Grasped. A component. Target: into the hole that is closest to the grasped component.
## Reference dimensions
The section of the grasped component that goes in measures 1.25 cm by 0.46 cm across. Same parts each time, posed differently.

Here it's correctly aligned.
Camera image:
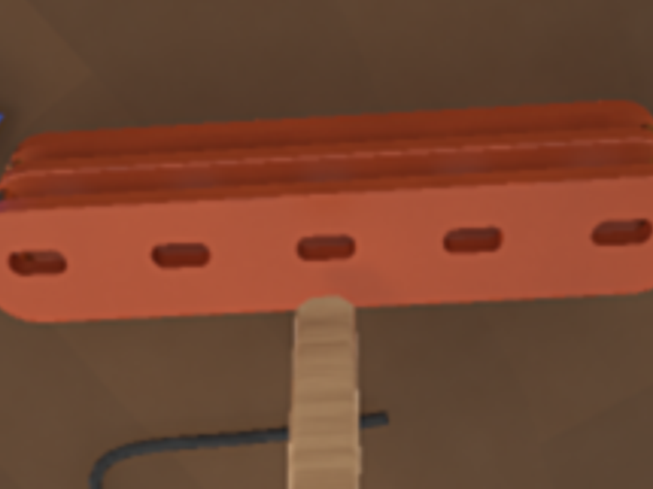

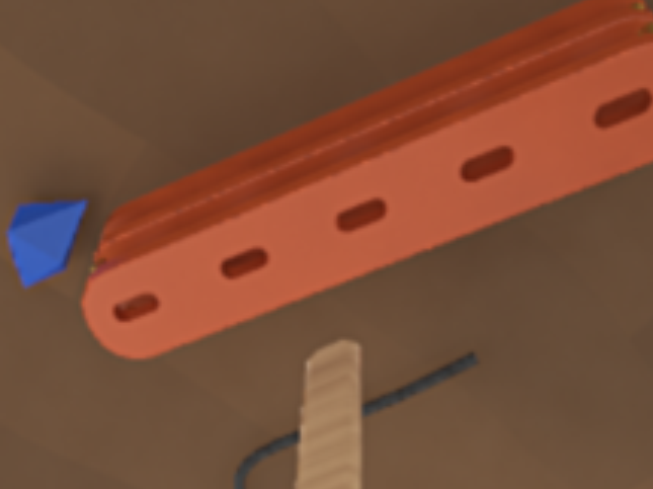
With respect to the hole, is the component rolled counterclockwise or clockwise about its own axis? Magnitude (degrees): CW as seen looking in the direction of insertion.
3.1° counterclockwise

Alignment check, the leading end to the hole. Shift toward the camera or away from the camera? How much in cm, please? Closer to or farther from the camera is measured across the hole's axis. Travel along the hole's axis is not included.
0.30 cm toward

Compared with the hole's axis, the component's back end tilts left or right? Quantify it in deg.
1.8° left

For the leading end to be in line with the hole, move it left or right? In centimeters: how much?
0.82 cm right
